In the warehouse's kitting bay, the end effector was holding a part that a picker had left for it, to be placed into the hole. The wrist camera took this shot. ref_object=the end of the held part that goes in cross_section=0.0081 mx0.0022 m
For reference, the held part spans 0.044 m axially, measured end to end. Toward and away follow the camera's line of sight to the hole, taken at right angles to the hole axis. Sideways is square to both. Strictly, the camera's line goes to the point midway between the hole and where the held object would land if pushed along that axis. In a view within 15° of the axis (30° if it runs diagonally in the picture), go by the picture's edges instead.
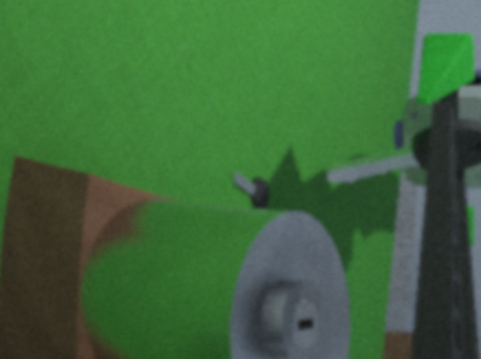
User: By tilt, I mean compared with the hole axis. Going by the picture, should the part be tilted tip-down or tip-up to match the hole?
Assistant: tip-up

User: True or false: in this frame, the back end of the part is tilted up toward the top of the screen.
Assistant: True

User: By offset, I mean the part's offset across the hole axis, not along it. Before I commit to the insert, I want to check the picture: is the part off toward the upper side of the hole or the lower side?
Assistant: It's off toward the upper side in the picture.

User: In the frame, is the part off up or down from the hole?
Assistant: up

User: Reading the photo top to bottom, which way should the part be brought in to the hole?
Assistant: Toward the bottom
